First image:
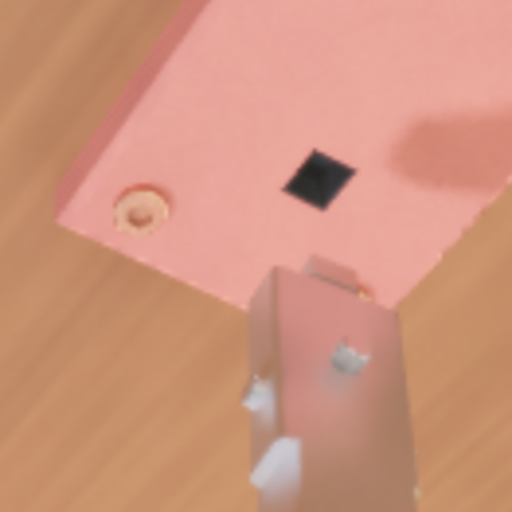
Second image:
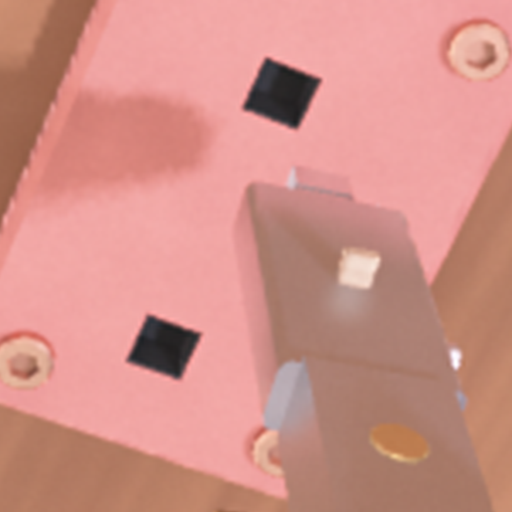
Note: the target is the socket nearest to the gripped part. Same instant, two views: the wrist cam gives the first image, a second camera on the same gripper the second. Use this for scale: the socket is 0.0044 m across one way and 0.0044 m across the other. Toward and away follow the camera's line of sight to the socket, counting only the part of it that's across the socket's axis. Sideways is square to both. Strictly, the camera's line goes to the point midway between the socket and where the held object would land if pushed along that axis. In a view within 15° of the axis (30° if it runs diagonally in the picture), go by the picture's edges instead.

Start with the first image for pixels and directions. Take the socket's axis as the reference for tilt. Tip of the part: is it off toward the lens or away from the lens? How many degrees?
Away from the lens, 4°

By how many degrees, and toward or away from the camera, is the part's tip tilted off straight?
4 degrees, away from the camera.

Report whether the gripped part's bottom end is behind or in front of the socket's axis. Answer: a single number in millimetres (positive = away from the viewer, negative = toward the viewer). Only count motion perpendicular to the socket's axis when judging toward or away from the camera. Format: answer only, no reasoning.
-1.6

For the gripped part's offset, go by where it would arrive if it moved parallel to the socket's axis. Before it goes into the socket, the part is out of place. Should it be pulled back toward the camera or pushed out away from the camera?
Pushed out

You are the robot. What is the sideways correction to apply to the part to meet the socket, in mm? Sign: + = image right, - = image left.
+1.6 mm

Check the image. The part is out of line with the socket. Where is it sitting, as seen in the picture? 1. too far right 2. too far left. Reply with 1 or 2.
2

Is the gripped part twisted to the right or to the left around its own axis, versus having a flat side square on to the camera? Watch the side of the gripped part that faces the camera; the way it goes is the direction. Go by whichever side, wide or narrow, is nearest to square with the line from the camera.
right

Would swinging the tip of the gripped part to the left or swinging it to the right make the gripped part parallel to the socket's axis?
left
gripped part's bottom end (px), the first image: (320, 280)
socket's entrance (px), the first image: (319, 180)
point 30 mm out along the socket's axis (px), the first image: (367, 393)
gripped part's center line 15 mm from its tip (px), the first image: (328, 386)
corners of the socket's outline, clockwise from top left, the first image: (314, 151), (355, 171), (323, 209), (283, 190)
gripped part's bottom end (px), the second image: (312, 194)
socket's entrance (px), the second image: (281, 94)
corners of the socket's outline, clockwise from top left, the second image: (266, 59), (319, 80), (296, 128), (244, 107)
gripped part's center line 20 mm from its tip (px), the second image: (348, 344)
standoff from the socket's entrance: 16.4 mm
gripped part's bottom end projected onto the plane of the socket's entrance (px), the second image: (308, 103)
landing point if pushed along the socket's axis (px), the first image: (297, 171)

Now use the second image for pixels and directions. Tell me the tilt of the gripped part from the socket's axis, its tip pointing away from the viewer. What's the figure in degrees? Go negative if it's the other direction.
-2

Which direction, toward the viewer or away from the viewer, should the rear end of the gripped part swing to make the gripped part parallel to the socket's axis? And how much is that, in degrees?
2 degrees toward

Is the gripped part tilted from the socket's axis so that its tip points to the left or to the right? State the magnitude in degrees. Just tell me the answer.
6 degrees left
